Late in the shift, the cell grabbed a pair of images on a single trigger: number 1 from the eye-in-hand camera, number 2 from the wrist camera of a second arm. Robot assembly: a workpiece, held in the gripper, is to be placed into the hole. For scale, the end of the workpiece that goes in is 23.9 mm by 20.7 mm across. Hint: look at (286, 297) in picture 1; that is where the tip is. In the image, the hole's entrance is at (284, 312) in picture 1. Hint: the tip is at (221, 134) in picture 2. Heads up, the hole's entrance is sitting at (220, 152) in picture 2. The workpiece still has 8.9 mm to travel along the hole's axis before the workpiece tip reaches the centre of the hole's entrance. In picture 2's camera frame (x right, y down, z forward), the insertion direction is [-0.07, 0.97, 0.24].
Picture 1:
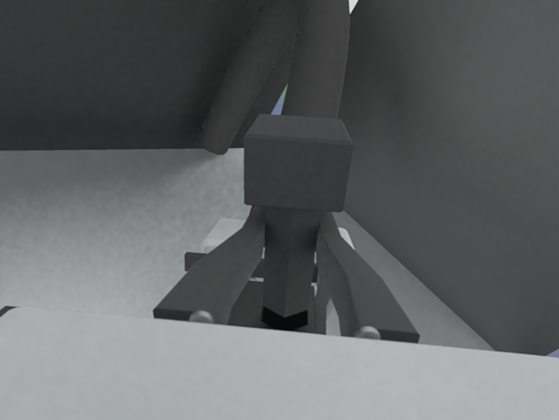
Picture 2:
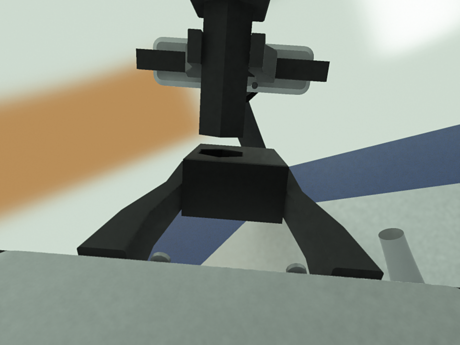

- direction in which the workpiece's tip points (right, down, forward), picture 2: [-0.07, 0.97, 0.25]
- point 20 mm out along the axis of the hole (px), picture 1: (287, 279)
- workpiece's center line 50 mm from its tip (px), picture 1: (293, 201)
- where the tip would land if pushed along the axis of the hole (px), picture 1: (284, 311)
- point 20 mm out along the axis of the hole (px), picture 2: (223, 111)
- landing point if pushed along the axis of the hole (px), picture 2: (220, 152)
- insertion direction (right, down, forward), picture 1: [-0.05, 0.88, 0.47]
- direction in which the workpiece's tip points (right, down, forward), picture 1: [-0.05, 0.88, 0.47]
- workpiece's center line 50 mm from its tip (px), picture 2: (228, 21)

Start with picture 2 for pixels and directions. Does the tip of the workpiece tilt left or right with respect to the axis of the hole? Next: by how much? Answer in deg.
0°
